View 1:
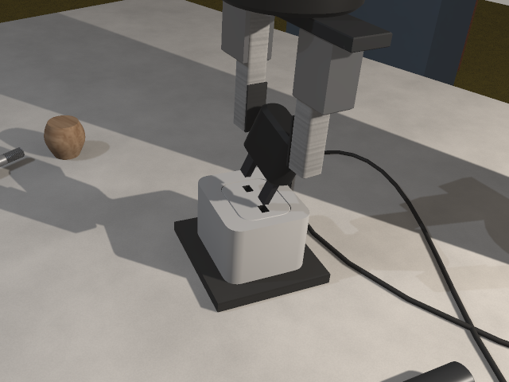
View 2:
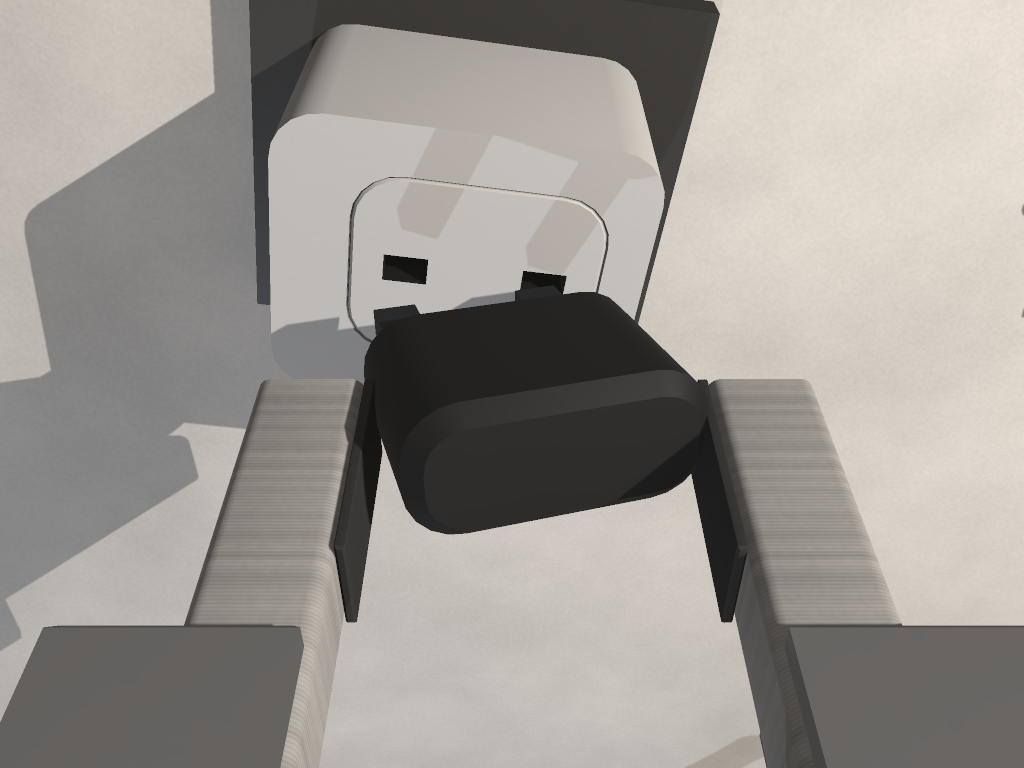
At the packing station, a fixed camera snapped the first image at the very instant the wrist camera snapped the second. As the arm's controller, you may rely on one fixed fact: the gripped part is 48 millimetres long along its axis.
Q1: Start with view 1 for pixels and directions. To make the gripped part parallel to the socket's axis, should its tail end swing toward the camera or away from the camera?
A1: away

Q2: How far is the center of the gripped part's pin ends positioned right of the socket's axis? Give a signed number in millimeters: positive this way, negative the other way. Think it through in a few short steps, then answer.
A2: Tip at (253, 187), socket at (255, 198)
Gap along the axis ≈ 7.2 mm
Pushed straight in, it lands at (252, 197)
Its miss has a component of 2.5 px left
Scale that way ≈ 1.73 px/mm
Offset = 2.5 / 1.73 = 1.4 mm
Answer: -1.4

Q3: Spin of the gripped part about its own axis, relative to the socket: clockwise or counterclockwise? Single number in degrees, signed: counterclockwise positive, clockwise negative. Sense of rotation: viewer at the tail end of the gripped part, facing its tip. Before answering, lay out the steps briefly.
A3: Across its tip, its midline runs from (242, 170) to (265, 205)
Matched to the socket, that would run from (245, 170) to (262, 205)
So it's rolled about 8° counterclockwise
Answer: 8
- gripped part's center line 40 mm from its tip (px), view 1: (282, 134)
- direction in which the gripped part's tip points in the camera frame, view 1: [-0.38, 0.70, 0.61]
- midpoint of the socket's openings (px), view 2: (474, 277)
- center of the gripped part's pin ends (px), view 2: (465, 308)
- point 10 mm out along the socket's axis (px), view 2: (472, 313)
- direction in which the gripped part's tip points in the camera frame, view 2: [-0.28, -0.43, 0.86]
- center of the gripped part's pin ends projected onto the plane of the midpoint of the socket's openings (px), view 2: (467, 282)

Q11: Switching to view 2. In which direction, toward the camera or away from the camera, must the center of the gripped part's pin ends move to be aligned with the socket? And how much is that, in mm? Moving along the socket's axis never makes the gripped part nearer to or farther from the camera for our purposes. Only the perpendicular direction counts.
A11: toward, 1.1 mm

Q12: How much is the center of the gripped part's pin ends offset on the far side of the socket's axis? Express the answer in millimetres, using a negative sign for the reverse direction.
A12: 1.1
